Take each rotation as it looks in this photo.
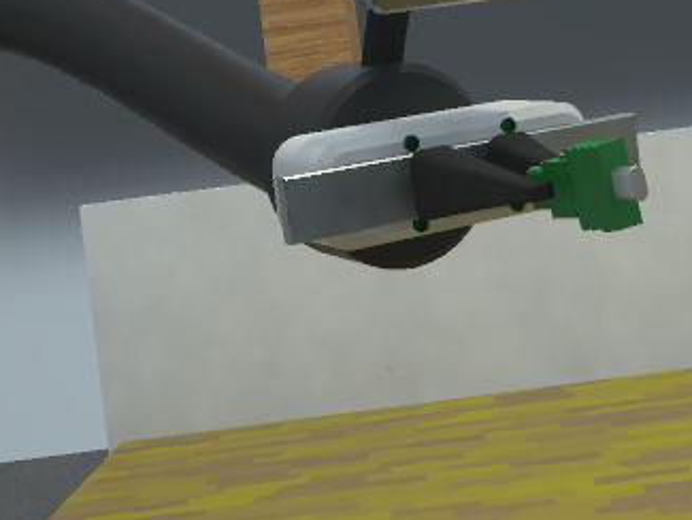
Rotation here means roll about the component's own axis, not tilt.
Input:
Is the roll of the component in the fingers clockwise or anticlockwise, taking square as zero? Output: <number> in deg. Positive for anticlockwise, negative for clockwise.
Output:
4
